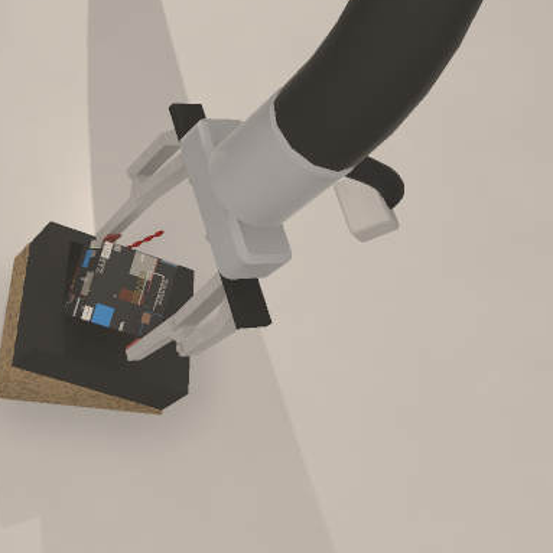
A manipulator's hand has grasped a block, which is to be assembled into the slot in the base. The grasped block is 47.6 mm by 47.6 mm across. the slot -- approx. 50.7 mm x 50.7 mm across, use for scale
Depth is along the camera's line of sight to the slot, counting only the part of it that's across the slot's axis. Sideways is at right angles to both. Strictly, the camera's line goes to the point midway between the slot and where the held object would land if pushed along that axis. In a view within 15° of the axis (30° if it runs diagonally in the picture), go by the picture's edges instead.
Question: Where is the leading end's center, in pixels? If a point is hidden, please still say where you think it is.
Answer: (108, 287)
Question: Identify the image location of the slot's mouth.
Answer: (101, 285)
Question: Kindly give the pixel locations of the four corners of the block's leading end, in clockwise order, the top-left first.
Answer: (86, 241), (152, 263), (131, 333), (63, 312)
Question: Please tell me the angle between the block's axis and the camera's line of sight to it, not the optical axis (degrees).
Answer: 16
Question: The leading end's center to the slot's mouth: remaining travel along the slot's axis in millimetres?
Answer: 13.3 mm
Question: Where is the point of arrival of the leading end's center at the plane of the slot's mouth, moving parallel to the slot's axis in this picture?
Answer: (99, 295)
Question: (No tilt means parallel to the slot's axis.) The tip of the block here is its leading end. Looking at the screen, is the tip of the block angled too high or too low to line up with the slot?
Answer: Too high
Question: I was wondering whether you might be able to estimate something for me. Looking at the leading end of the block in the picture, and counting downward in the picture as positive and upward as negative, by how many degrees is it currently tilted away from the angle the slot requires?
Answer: -12°
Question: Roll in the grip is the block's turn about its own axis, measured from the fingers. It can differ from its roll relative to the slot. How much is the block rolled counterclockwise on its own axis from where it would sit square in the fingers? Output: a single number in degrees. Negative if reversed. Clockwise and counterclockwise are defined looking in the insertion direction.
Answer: -26
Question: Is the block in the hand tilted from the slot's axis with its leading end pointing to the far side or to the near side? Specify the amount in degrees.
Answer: 27° to the far side
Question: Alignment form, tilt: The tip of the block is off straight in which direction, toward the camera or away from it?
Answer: The tip is off straight by 27° away from the camera.
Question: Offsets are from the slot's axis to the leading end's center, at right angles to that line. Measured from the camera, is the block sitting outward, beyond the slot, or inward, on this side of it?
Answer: Inward
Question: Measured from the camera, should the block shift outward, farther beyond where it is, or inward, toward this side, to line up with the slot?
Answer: Outward
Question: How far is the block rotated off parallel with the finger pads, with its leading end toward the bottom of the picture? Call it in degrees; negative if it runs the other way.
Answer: -25
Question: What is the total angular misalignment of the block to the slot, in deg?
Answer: 29
